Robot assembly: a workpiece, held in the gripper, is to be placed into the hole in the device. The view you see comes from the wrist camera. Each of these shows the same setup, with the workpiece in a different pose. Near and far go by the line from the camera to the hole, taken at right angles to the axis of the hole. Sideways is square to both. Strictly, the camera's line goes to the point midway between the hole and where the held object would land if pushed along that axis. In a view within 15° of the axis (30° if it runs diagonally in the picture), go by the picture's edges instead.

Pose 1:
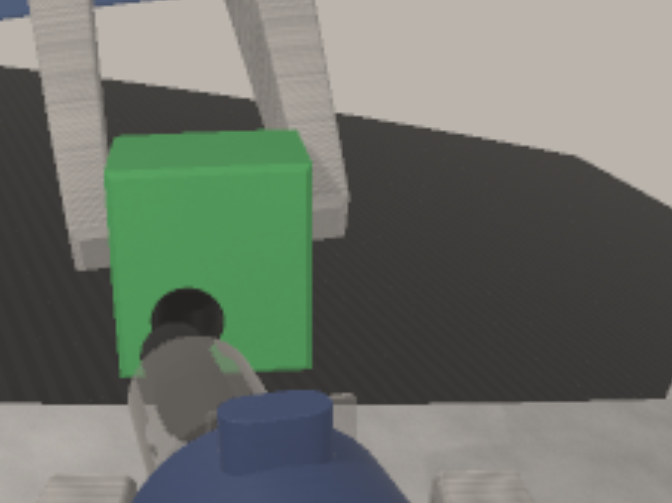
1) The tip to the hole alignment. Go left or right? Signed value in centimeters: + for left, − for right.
-0.18

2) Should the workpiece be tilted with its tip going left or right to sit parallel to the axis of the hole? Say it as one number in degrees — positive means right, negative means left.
9

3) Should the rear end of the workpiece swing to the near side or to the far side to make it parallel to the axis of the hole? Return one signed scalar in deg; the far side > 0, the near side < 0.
6
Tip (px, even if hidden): (173, 353)
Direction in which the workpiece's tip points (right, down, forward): [-0.24, -0.29, 0.92]

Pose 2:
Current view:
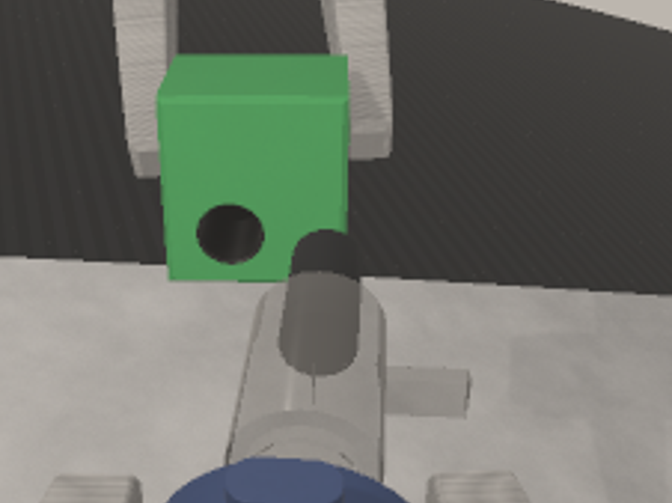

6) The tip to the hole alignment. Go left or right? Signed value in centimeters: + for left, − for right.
1.33

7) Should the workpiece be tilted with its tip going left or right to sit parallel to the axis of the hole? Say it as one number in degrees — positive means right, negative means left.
-3

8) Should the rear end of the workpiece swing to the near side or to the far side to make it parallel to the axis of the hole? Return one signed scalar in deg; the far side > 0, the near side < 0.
-3
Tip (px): (327, 257)
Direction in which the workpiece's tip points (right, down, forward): [0.10, -0.56, 0.82]

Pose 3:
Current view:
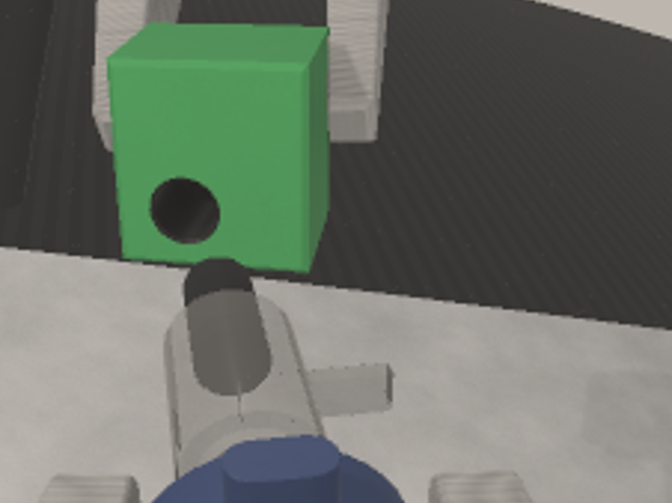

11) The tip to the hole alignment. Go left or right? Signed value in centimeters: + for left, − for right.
0.85

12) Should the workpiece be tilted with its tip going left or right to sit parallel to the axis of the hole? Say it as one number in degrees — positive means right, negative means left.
16

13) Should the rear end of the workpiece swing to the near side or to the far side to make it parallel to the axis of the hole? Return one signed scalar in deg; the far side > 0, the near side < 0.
9
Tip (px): (217, 286)
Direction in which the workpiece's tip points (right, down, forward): [-0.14, -0.49, 0.86]

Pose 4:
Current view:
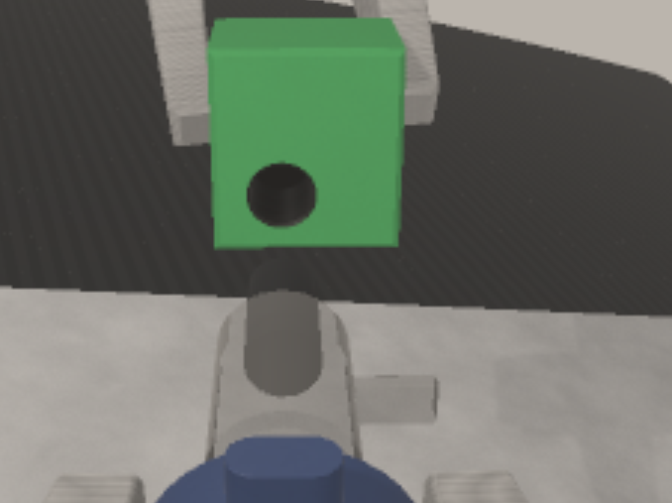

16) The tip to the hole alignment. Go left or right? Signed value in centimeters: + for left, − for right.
0.00

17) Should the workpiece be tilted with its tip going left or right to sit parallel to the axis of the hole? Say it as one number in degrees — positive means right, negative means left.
0

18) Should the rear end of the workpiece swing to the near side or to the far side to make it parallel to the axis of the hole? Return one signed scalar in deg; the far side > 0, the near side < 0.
0
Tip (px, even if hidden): (282, 287)
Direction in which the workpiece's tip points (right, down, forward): [0.00, -0.48, 0.88]

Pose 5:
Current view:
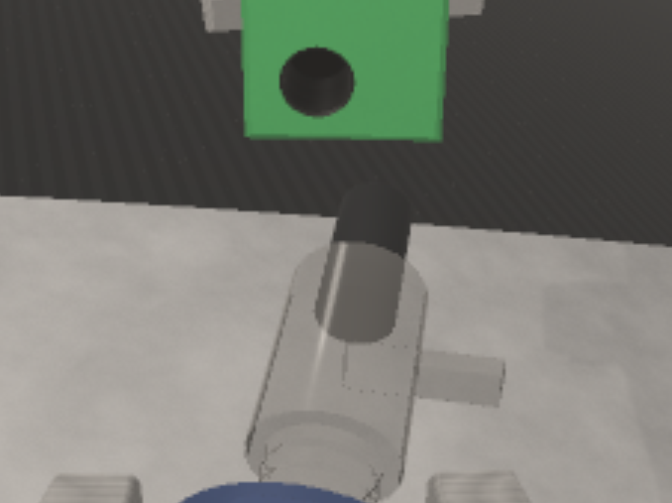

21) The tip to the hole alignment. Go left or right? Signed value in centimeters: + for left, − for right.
0.74

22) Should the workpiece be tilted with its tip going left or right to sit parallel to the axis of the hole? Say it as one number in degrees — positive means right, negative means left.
-9

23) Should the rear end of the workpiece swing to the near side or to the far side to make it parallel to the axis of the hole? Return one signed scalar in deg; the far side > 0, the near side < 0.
-11
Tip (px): (376, 210)
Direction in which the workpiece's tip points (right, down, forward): [0.20, -0.69, 0.70]

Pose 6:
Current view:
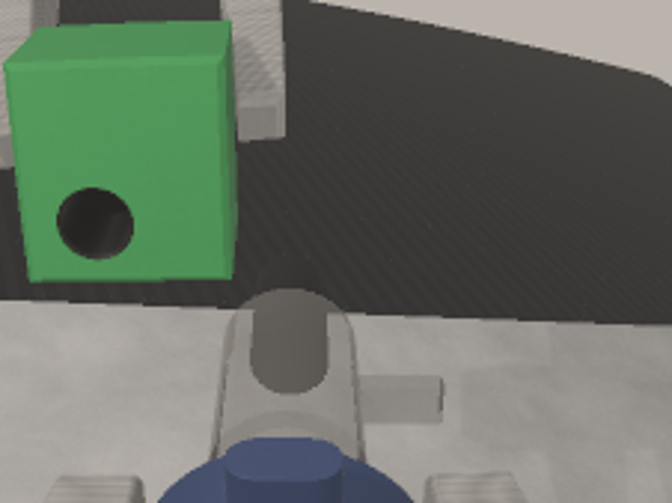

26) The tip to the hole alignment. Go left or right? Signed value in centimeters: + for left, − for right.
2.56

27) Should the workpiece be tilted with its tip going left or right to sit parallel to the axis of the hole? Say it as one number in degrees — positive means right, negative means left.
-1

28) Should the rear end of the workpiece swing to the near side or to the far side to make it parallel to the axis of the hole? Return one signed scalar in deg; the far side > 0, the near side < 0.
-1
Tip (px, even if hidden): (290, 284)
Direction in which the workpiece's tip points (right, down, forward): [0.02, -0.49, 0.87]

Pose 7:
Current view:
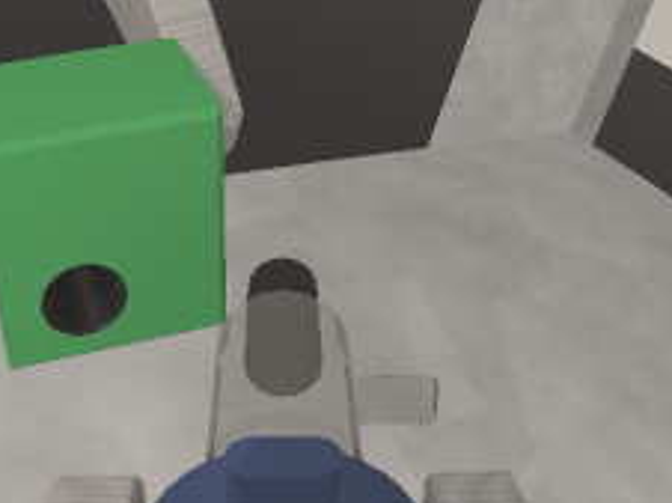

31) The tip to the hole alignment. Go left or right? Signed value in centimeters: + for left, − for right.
2.21

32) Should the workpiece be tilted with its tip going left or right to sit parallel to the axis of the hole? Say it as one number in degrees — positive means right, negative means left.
-16

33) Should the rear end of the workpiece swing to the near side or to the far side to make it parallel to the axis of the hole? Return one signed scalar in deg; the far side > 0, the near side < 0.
16
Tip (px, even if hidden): (282, 287)
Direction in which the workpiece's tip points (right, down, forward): [0.00, -0.48, 0.88]
